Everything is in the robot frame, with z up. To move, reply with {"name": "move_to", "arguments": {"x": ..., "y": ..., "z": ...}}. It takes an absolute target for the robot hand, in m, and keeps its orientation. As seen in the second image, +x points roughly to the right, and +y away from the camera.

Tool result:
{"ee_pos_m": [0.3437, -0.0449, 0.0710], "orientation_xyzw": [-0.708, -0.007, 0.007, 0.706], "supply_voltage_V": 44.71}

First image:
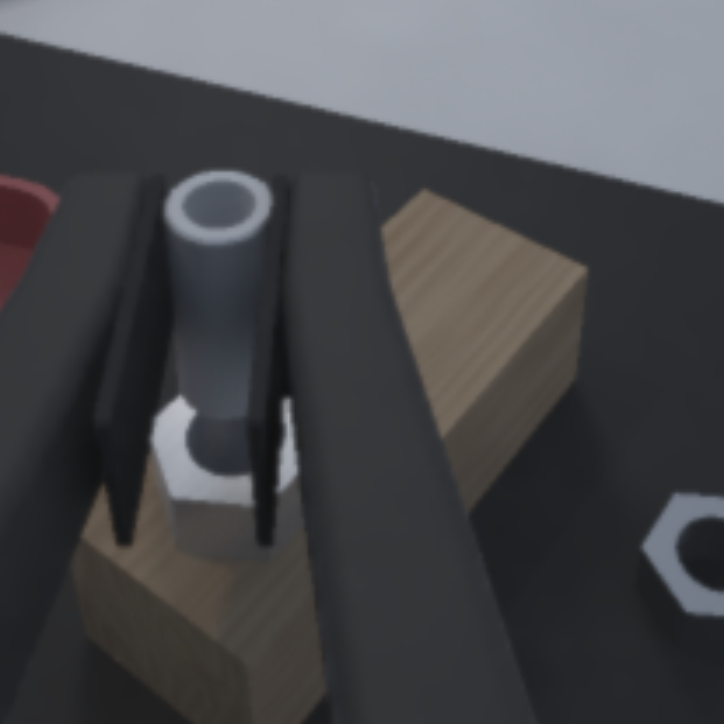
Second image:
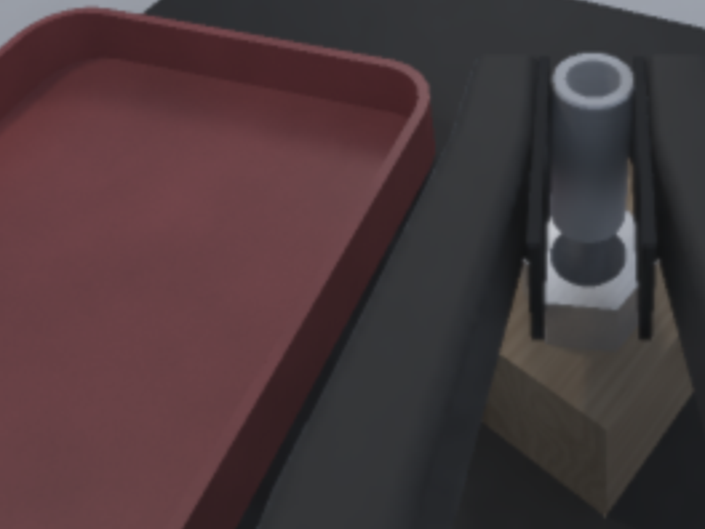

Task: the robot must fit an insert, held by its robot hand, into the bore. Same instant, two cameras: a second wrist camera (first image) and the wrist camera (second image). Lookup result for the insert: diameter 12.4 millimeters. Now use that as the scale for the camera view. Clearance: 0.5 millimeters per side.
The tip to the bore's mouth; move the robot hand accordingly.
{"name": "move_to", "arguments": {"x": 0.3437, "y": -0.0433, "z": 0.0586}}
